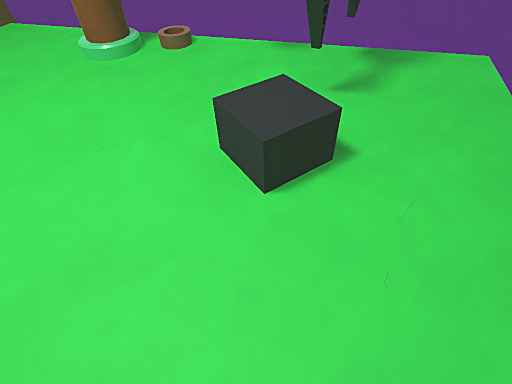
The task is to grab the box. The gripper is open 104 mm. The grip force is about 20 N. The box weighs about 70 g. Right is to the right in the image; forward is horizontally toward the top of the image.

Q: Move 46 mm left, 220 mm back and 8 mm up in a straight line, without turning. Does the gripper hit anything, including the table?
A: No
